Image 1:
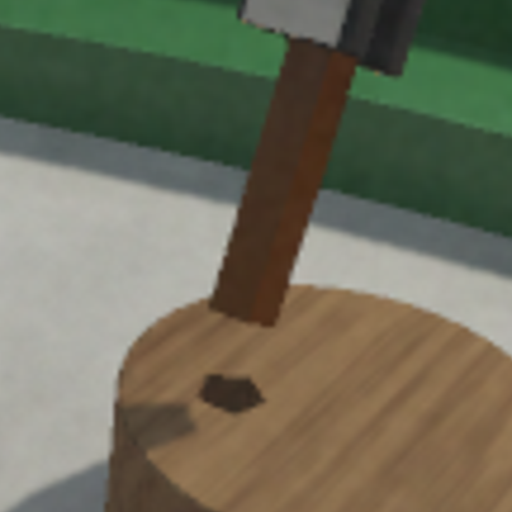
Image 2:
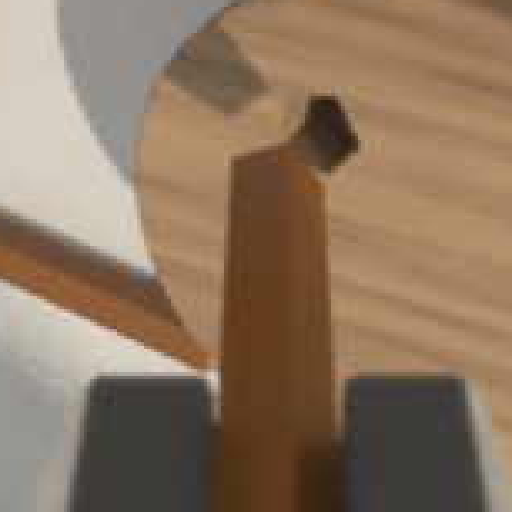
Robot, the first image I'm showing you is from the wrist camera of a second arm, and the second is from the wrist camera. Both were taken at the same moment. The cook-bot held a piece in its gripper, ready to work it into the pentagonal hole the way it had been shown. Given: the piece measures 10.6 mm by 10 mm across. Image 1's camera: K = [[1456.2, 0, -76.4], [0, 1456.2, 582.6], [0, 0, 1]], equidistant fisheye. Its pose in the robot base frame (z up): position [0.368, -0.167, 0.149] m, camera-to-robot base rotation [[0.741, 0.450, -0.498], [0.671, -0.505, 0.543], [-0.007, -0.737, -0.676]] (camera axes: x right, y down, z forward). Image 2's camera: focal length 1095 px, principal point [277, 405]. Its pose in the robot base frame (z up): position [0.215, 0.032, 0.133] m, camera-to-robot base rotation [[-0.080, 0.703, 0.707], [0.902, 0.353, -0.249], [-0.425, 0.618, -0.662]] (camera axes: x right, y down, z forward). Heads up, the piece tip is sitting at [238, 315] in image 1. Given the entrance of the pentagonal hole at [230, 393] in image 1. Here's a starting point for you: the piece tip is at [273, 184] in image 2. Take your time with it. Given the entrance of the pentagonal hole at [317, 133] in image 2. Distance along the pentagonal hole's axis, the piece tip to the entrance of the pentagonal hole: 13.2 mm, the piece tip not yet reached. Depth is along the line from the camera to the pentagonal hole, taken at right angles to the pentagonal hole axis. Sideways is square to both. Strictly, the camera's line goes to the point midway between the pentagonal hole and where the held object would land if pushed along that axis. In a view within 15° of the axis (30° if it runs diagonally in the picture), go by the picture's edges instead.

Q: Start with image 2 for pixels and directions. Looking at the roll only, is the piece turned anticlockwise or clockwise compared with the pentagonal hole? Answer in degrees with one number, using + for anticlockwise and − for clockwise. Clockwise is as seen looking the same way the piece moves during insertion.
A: 3.7

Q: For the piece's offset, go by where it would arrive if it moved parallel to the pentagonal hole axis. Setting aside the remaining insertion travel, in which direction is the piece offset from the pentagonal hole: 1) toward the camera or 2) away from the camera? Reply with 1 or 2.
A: 1

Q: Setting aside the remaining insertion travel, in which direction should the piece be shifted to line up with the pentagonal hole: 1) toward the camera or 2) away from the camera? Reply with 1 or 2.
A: 2

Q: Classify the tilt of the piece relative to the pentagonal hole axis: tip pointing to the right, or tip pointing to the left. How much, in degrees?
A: Left, 20.5°

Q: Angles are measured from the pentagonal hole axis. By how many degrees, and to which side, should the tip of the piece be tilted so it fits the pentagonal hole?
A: 20.5° to the right
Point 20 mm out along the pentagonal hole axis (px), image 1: [246, 278]
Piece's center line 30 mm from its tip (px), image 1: [300, 118]
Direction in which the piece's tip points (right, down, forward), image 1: [-0.25, 0.90, 0.36]
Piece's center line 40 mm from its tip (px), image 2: [271, 442]
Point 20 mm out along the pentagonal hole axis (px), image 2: [241, 218]
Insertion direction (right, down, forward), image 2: [0.42, -0.62, 0.66]
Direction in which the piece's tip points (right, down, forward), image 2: [0.00, -0.68, 0.73]
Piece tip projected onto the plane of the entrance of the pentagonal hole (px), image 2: [321, 129]
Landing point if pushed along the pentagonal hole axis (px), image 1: [228, 390]
